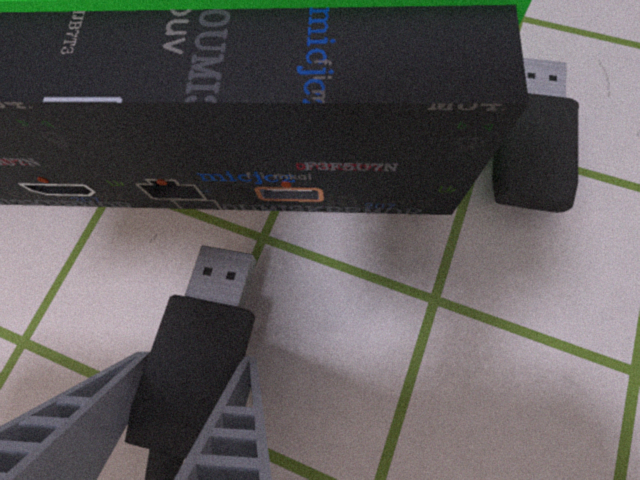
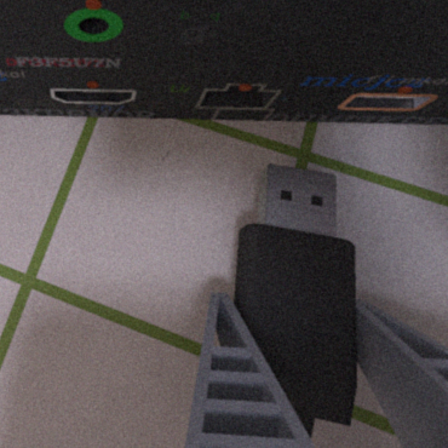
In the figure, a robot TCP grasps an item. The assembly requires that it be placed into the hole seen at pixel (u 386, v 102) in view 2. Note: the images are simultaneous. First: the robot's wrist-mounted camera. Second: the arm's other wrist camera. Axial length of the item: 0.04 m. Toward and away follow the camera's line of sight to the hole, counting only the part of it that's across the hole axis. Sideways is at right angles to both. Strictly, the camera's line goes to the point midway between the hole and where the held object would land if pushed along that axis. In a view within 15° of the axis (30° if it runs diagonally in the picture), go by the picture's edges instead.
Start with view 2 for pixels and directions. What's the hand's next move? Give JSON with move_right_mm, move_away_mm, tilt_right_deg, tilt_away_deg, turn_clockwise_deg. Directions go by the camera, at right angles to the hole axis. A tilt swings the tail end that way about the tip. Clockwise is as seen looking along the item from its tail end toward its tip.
{"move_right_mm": 15.3, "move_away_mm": 0.4, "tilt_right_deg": 6, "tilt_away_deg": 8, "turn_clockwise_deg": 0}
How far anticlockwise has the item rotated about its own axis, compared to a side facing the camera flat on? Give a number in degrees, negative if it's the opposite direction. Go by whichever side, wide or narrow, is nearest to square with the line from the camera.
-20.8
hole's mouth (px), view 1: (289, 194)
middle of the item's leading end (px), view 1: (229, 252)
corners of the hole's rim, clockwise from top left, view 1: (258, 188), (317, 190), (319, 199), (263, 198)
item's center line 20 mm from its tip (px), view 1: (201, 342)
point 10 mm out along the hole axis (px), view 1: (286, 238)
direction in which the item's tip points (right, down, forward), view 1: [0.20, -0.91, 0.36]
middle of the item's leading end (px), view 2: (297, 172)
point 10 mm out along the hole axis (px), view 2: (395, 155)
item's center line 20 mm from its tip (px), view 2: (294, 280)
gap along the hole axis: 11.5 mm
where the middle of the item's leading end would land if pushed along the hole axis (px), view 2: (291, 115)
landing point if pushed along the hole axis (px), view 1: (235, 205)
